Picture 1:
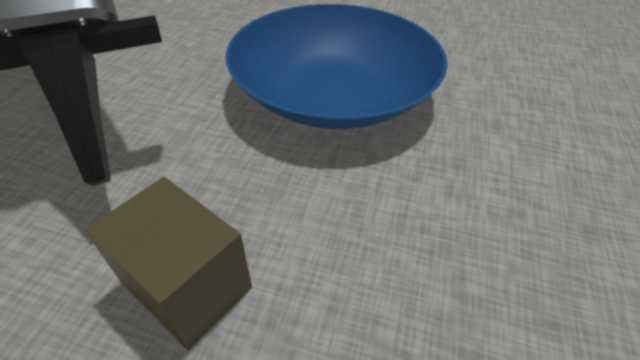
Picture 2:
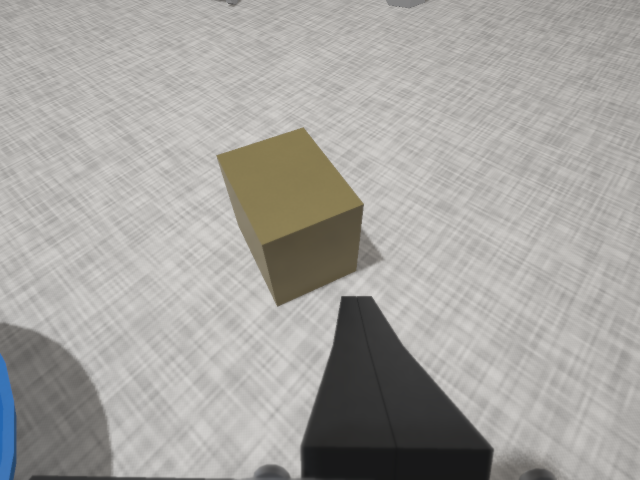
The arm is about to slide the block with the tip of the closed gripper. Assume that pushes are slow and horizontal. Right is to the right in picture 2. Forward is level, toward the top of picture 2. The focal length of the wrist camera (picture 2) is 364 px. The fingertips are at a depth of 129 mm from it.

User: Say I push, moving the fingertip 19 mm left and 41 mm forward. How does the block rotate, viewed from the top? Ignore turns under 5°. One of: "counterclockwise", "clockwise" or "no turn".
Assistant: no turn
